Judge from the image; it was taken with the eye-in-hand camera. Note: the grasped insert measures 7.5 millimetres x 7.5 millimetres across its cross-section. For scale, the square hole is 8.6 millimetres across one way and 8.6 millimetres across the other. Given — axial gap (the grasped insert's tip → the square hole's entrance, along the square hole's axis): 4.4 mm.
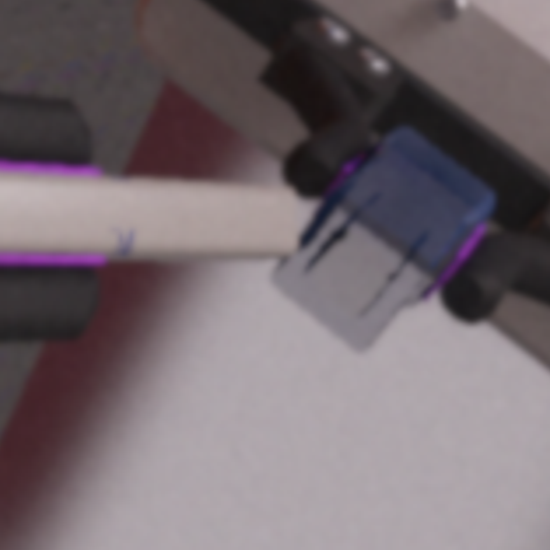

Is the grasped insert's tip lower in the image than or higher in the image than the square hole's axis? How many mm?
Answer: 6.0 mm higher
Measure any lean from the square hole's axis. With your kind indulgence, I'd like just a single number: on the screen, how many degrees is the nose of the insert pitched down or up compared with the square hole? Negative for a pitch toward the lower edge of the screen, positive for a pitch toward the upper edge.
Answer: -10.4°
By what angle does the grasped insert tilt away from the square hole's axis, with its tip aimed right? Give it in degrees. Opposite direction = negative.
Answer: 31.0
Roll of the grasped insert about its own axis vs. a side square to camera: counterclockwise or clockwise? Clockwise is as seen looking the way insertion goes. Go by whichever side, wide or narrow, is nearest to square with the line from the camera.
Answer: counterclockwise
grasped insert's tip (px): (275, 224)
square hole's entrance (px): (348, 273)
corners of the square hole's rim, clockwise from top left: (339, 220), (401, 268), (356, 324), (297, 278)
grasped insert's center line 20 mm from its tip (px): (122, 219)
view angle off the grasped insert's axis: 49.1 degrees
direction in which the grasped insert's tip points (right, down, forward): [0.80, -0.01, 0.61]
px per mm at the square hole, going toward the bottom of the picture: 8.5
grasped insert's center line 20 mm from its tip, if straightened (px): (206, 275)
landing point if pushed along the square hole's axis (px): (287, 215)
